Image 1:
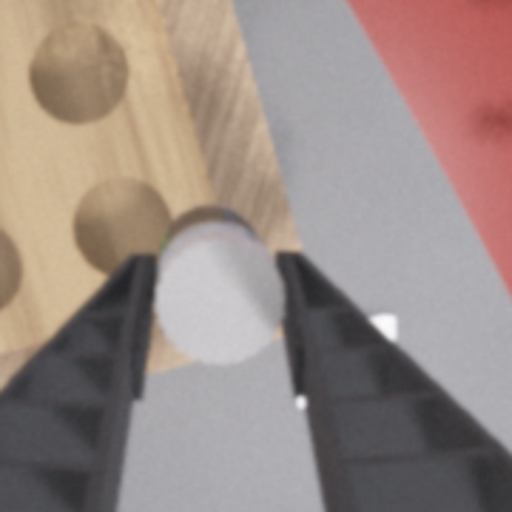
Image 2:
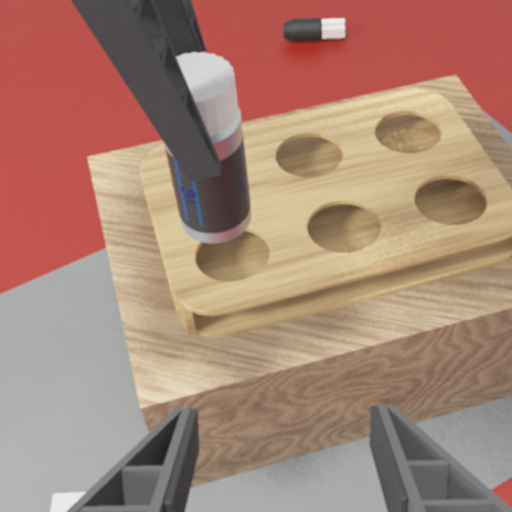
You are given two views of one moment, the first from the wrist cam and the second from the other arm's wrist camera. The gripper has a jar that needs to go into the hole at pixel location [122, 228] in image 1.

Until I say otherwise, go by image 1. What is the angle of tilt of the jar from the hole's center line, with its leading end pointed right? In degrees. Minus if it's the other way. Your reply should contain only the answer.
-2
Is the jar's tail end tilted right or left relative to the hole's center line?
Right
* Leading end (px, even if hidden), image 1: [209, 251]
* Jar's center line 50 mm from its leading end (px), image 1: [219, 295]
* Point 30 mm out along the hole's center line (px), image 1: [109, 243]
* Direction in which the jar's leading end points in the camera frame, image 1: [-0.04, -0.02, 1.00]
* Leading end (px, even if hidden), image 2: [216, 220]
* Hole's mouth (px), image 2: [232, 253]
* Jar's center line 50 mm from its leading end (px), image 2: [196, 93]
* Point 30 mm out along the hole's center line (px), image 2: [224, 194]
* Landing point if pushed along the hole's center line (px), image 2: [229, 302]
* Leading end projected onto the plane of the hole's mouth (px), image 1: [209, 228]
